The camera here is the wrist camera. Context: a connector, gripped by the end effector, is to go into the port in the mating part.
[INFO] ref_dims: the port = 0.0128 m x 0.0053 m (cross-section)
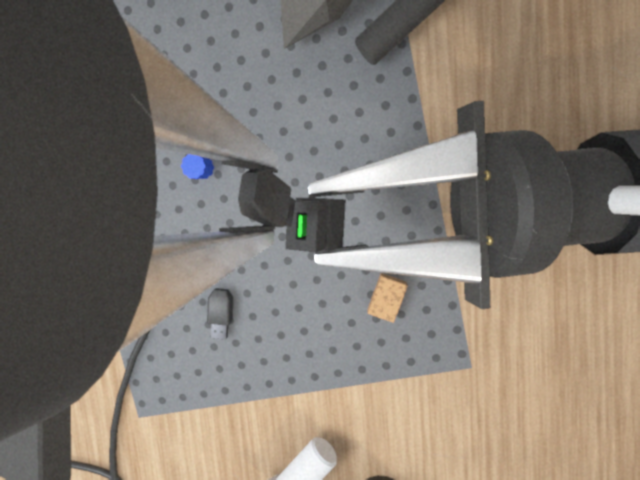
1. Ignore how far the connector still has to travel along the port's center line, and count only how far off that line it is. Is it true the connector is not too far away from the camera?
No

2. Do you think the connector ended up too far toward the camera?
No

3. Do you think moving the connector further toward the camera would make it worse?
No

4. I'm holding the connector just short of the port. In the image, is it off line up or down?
up

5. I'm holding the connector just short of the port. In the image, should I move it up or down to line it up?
down

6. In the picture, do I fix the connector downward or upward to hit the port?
Fix it downward in the picture.

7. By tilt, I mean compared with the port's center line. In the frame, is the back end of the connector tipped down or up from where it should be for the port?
up

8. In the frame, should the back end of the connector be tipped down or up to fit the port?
down

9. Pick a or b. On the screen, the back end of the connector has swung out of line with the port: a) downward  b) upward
b

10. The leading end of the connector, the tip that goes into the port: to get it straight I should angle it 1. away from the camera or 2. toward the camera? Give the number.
2

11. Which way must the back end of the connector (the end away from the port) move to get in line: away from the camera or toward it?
Away from the camera

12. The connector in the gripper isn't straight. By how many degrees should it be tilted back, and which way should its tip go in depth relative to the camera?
2°, tip toward the camera
